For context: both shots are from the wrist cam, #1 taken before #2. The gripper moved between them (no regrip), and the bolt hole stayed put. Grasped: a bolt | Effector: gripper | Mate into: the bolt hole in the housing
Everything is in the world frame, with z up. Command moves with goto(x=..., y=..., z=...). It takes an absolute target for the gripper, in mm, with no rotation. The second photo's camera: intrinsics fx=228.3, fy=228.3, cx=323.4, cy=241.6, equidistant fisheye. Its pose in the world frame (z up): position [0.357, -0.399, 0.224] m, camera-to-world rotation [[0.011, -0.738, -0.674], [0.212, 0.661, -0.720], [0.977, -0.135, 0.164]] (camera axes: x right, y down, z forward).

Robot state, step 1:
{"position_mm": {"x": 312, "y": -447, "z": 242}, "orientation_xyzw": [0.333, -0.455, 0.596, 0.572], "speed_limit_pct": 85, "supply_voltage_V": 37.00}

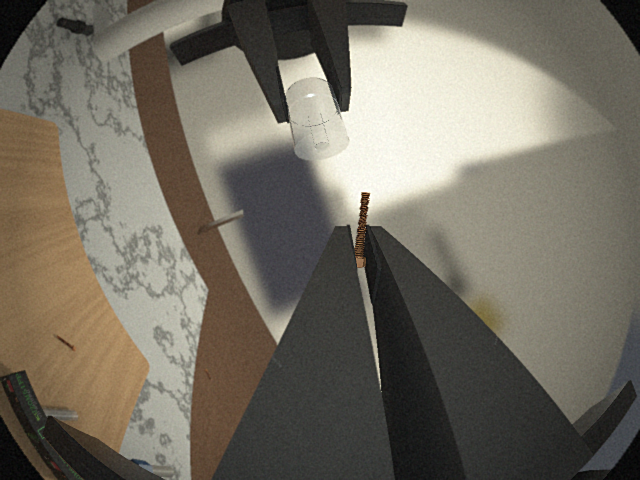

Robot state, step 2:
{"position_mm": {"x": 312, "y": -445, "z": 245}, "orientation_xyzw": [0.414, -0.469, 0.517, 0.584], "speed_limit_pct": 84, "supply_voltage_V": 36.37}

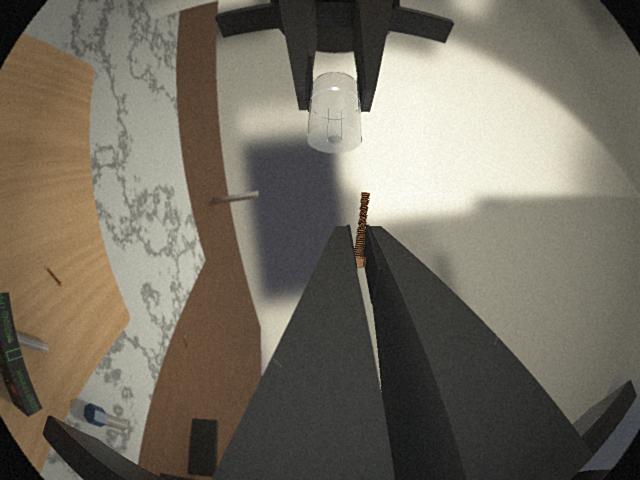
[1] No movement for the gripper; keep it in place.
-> goto(x=312, y=-445, z=245)
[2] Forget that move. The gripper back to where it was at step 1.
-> goto(x=312, y=-447, z=242)
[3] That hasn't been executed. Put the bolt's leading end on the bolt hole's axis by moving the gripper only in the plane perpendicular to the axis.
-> goto(x=311, y=-448, z=236)
